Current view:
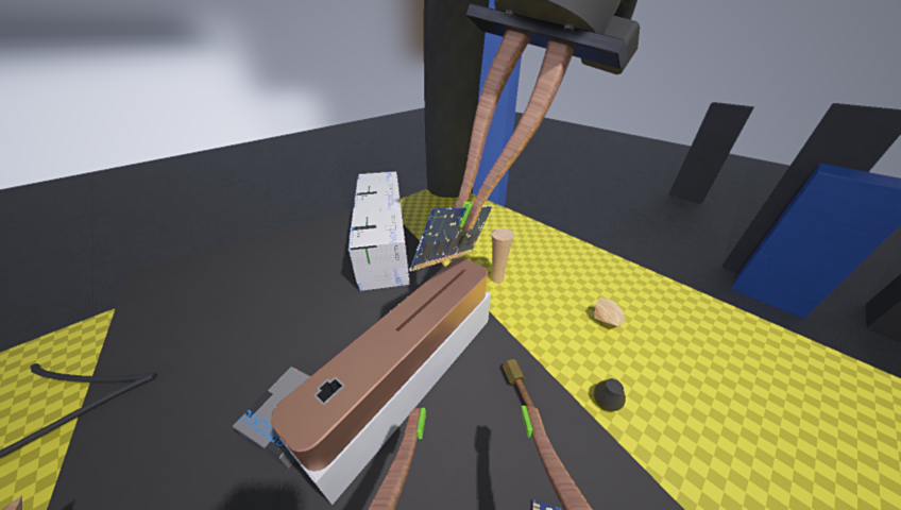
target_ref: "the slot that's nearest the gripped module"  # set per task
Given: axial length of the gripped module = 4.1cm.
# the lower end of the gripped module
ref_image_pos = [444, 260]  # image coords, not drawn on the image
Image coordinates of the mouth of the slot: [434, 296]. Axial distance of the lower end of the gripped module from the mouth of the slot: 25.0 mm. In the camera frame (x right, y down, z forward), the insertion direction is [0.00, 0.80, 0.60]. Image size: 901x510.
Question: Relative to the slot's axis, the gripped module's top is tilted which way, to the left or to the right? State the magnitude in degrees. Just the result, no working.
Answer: Right, 22.3 degrees
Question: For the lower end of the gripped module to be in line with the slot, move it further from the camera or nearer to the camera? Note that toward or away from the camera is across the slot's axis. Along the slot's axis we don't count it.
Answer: Nearer
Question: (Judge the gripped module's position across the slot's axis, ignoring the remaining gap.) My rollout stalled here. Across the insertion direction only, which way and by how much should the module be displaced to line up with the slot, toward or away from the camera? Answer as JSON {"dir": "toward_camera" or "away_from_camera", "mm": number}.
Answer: {"dir": "toward_camera", "mm": 10}
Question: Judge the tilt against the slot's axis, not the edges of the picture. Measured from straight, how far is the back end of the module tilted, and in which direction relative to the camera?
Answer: 11.1°, away from the camera
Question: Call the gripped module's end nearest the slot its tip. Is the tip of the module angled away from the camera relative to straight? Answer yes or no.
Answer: no
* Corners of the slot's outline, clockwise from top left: [395, 329], [463, 269], [466, 270], [398, 331]
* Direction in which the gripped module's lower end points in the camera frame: [-0.37, 0.85, 0.39]
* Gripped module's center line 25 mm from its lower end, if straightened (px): [444, 230]
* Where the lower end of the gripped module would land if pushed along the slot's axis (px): [445, 286]
